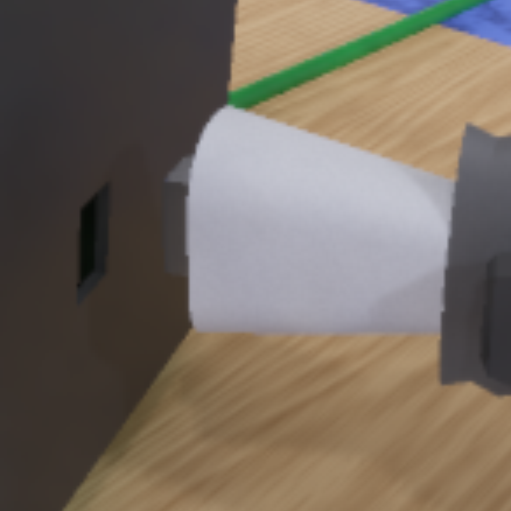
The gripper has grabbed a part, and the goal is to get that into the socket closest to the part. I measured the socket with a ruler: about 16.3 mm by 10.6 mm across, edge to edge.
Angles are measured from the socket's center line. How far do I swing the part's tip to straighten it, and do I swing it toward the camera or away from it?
3°, toward the camera
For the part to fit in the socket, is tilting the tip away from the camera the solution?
No
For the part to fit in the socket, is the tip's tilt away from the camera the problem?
Yes
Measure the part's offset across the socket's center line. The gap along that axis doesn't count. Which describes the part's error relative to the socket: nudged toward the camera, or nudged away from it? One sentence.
It's nudged toward the camera.
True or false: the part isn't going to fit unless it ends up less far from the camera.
False
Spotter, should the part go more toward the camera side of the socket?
No
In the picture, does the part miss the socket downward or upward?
It misses upward in the picture.
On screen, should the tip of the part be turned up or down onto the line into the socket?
up
